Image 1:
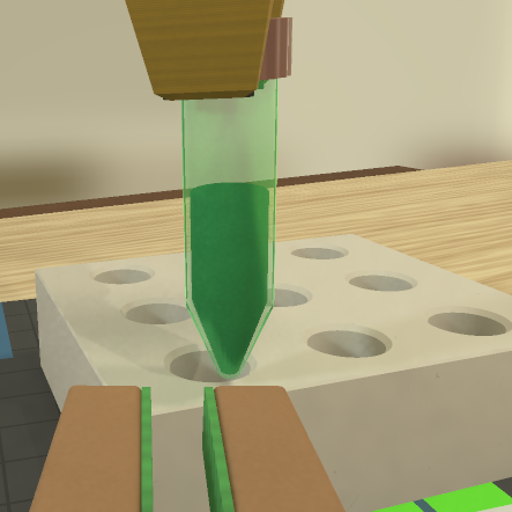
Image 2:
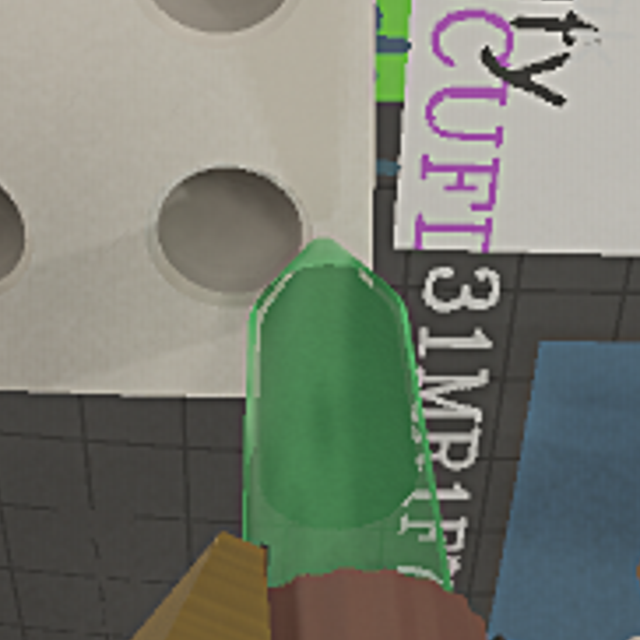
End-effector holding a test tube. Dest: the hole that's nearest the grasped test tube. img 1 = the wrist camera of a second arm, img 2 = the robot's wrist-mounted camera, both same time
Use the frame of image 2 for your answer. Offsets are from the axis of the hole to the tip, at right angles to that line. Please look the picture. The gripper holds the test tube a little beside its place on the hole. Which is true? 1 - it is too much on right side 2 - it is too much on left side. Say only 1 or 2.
1
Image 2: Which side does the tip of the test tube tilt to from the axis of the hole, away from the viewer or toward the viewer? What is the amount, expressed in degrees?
Toward, 1°
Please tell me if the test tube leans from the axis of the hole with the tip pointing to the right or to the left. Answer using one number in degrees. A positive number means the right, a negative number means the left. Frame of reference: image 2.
-3
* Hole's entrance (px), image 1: (210, 361)
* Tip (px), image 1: (229, 373)
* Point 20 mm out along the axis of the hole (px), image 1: (210, 279)
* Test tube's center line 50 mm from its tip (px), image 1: (229, 143)
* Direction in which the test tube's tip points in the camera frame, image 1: [0.04, 0.95, 0.30]
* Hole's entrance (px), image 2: (228, 237)
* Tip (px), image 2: (323, 252)
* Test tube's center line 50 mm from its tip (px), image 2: (343, 547)
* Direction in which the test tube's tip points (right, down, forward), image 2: [-0.06, -0.42, 0.90]
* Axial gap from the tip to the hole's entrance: 2 mm
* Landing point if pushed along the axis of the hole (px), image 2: (323, 242)
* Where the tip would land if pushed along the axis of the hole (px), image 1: (229, 383)
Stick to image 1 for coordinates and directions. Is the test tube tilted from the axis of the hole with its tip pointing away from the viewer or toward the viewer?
Away
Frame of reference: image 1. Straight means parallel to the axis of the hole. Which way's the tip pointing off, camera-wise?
Away from the camera.
